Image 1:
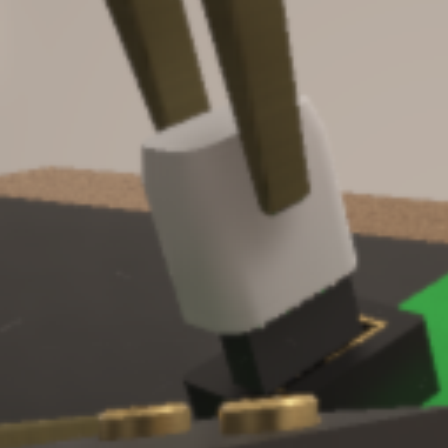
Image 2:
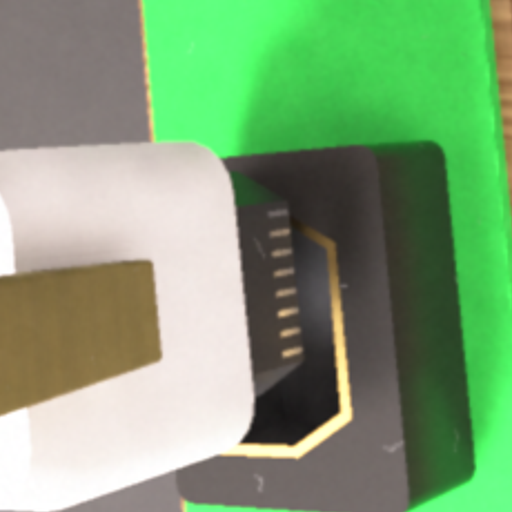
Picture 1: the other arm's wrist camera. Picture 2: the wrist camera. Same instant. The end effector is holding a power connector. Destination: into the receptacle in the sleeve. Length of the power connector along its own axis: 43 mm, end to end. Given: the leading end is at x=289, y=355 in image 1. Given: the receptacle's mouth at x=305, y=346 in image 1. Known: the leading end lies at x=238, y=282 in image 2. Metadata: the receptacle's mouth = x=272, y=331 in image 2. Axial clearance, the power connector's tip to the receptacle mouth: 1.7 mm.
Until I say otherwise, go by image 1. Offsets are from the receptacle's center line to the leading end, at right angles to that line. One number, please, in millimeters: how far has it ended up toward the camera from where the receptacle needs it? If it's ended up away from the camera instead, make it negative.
+4.9 mm
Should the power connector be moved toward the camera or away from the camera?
away from the camera
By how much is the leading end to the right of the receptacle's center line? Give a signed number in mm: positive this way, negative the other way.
-2.9
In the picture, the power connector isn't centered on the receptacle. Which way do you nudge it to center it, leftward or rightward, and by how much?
Rightward, 2.9 mm
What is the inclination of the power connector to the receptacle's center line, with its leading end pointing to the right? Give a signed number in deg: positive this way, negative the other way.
0
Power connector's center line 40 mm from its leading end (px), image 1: x=230, y=136
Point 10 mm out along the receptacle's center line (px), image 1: x=292, y=296
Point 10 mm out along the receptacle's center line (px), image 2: x=217, y=344
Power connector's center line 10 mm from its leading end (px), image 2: x=181, y=293
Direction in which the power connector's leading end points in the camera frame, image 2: [0.59, 0.01, 0.81]
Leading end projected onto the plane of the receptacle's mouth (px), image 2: x=247, y=281
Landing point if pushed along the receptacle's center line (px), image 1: x=292, y=363
